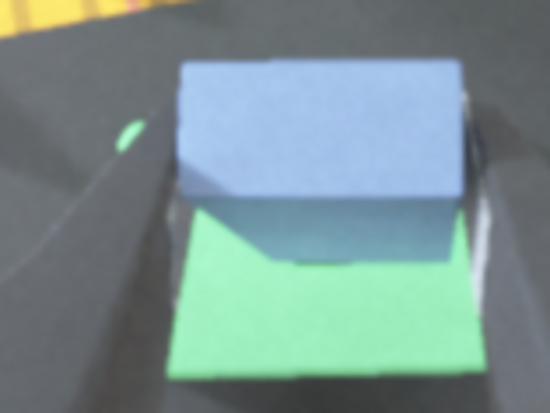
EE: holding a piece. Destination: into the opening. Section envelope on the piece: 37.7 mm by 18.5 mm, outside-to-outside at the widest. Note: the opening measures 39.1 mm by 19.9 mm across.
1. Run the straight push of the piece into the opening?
Not yet. Tilt the piece's top 5° right and 3° toward the bottom of the picture, pivoting on its leading end. Move the piece 4 mm right and 2 mm toward the top of the picture. Then push it straight in.
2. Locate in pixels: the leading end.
(361, 218)
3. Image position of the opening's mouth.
(373, 221)
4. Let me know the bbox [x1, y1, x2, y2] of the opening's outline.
[289, 177, 458, 266]
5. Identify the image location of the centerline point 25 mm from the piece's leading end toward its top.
(352, 200)
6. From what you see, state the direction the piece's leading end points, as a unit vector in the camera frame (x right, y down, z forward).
[0.08, 0.22, 0.97]
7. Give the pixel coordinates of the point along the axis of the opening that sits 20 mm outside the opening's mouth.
(377, 214)
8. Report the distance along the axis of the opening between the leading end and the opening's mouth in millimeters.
Can't tell exactly from nearly end-on: about 23 to 52 mm. A side view would settle it.
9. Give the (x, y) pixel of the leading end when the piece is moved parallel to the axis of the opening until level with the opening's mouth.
(357, 229)
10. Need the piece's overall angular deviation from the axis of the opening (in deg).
6°
